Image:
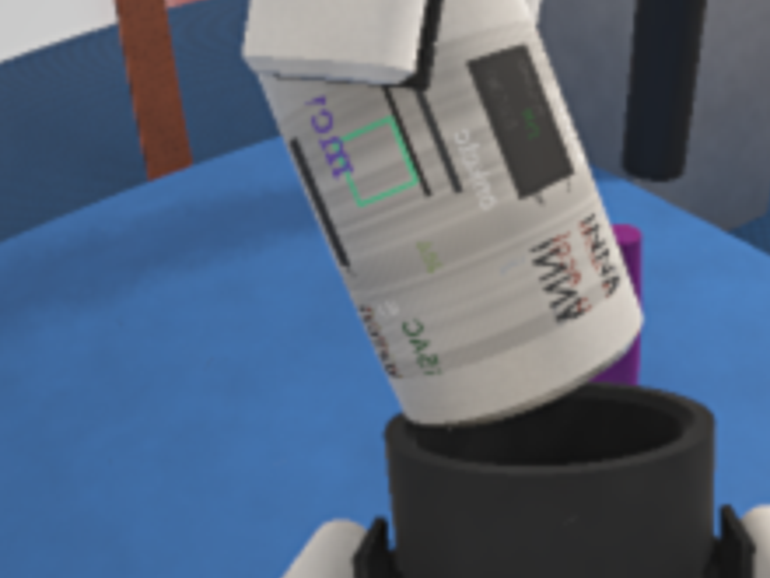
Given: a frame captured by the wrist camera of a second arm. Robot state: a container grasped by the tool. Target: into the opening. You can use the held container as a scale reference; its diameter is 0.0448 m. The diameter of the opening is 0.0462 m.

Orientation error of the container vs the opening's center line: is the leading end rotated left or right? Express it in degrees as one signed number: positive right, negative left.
19.2
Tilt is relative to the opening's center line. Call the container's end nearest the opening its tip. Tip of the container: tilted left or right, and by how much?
Right by 19.2°
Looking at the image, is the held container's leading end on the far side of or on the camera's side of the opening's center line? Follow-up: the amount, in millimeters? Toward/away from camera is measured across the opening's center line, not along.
Can't tell exactly from this view: somewhere between 3 mm to the far side and 13 mm to the far side. I'd look again from closer, or from another side.
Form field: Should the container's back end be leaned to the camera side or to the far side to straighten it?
The back end should be leaned 5.8° to the far side.
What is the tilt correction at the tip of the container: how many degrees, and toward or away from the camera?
5.8° toward the camera
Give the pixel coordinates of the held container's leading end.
(525, 369)
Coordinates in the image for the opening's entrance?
(549, 419)
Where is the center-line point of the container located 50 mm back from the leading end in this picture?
(415, 99)
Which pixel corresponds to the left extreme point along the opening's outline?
(416, 424)
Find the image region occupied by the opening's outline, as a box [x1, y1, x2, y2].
[415, 387, 683, 461]
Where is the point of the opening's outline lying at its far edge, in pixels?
(546, 387)
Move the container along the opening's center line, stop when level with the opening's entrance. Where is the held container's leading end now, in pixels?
(526, 412)
